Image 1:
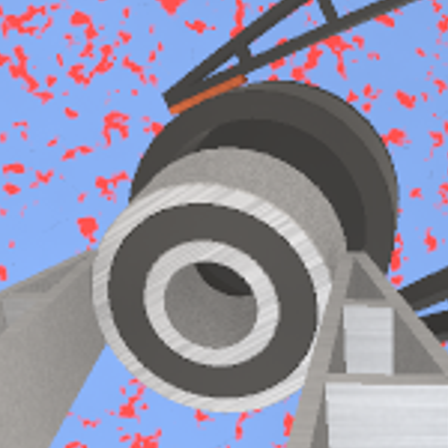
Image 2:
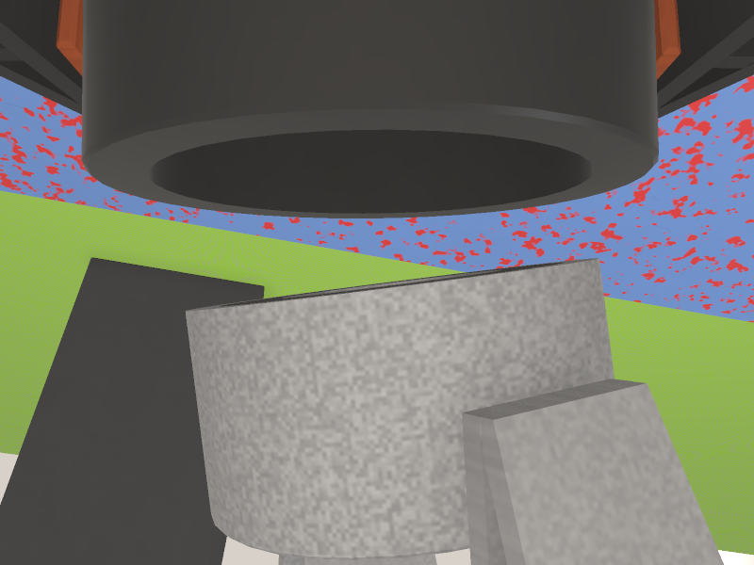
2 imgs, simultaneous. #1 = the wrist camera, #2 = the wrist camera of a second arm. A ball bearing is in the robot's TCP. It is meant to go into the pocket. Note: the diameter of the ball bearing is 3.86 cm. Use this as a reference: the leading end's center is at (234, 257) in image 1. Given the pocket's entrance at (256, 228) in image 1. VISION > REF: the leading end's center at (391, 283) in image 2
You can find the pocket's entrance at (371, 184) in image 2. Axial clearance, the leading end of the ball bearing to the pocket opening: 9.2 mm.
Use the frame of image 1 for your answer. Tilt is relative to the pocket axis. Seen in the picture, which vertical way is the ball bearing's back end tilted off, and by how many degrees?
Down, 7°
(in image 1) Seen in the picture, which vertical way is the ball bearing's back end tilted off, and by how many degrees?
Down, 7°
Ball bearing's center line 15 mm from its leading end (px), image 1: (215, 295)
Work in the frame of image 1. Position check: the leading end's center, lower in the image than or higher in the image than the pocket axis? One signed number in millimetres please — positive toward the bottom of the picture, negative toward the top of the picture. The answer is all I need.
3
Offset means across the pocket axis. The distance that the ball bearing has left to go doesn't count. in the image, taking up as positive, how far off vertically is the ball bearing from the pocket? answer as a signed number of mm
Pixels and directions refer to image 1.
-3 mm
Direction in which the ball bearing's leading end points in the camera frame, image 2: [-0.13, -0.99, 0.00]
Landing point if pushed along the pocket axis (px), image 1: (245, 243)
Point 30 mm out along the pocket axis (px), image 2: (375, 512)
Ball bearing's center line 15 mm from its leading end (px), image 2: (410, 437)
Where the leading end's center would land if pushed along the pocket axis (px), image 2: (389, 189)
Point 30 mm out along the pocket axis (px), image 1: (217, 277)
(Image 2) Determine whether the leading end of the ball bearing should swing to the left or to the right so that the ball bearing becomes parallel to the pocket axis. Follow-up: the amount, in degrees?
Right, 7 deg
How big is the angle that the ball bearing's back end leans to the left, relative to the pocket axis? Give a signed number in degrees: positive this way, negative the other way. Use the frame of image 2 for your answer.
-7
